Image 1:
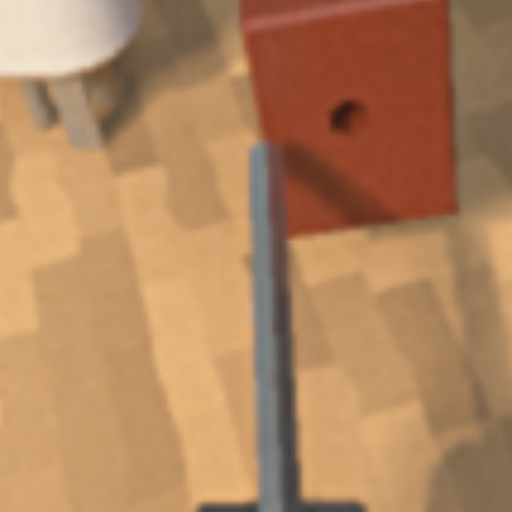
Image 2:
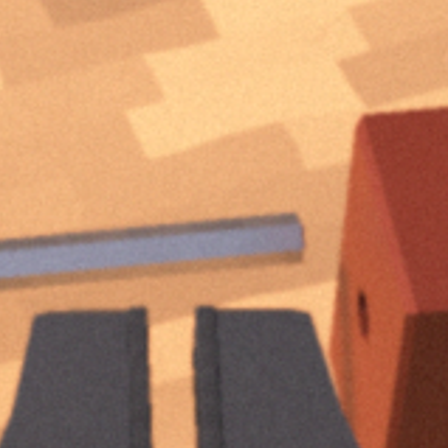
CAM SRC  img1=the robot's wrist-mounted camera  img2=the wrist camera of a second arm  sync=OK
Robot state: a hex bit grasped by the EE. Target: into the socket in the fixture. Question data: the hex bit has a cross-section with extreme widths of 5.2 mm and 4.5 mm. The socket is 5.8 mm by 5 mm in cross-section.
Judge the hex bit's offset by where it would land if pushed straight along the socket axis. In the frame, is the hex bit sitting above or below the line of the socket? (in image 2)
Above

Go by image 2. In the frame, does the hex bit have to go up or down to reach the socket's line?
It has to go down in the frame.

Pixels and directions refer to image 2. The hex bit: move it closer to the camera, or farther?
Closer
